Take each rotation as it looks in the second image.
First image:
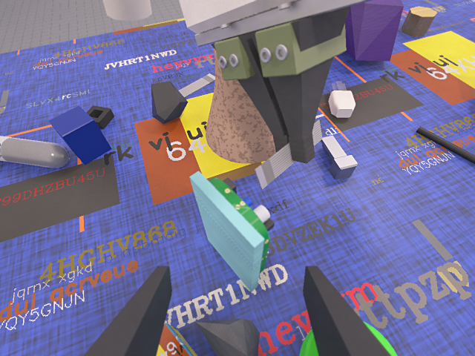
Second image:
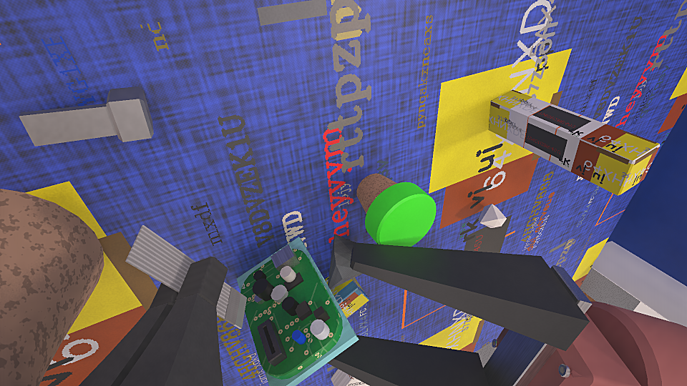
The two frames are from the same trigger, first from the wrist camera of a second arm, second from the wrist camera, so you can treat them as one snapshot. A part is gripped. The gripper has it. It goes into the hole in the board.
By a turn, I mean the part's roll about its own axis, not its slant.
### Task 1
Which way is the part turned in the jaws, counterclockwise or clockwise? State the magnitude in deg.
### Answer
0°
